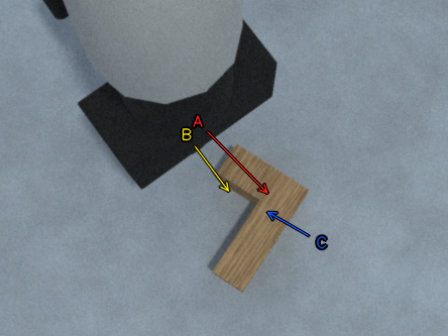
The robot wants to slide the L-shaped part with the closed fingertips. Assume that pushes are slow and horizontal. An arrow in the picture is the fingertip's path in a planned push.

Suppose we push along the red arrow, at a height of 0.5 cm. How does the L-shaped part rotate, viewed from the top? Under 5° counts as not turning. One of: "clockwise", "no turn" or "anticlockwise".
clockwise
